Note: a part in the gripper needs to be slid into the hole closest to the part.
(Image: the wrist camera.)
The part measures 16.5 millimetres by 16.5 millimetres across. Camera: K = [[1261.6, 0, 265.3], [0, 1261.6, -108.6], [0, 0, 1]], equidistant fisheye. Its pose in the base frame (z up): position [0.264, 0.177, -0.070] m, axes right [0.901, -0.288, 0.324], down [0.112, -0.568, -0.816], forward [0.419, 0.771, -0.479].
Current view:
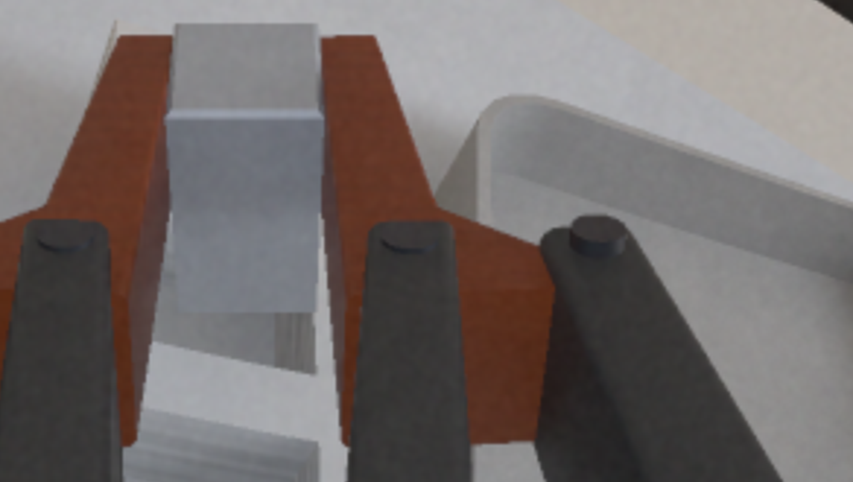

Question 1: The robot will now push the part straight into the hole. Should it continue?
Not yet. Tilt the part's top 18° right and 6° farther from the camera, pivoting on its tip. Move the part 3 mm farther from the camera. Then push it straight in.
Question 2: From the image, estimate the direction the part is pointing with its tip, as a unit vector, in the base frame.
[0.31, -0.10, -0.95]
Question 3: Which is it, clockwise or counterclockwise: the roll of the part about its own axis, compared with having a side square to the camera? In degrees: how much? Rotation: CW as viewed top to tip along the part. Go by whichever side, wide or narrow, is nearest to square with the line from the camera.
clockwise, 1°
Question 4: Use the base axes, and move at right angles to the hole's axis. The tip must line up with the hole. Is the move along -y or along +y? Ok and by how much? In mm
+y, 3 mm
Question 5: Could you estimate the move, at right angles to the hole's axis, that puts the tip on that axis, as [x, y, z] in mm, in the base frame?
[0.7, 2.8, 0.0]
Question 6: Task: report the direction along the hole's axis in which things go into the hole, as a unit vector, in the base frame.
[0.00, 0.00, -1.00]
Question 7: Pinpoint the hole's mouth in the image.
(228, 287)
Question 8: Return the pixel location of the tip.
(248, 266)
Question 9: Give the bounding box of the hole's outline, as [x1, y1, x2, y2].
[133, 202, 316, 376]
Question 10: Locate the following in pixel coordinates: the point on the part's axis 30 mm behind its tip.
(245, 81)
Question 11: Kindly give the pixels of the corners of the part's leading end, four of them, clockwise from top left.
(190, 222), (307, 222), (310, 311), (184, 311)
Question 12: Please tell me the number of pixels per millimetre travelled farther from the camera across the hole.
5.4
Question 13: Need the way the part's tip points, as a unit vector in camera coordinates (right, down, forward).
[0.00, 0.86, 0.51]
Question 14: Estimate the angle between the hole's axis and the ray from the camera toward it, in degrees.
44°
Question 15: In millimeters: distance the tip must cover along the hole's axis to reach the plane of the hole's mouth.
8 mm
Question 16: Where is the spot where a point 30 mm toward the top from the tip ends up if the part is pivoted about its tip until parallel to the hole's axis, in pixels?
(333, 92)
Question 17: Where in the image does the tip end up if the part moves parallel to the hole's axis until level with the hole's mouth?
(229, 303)
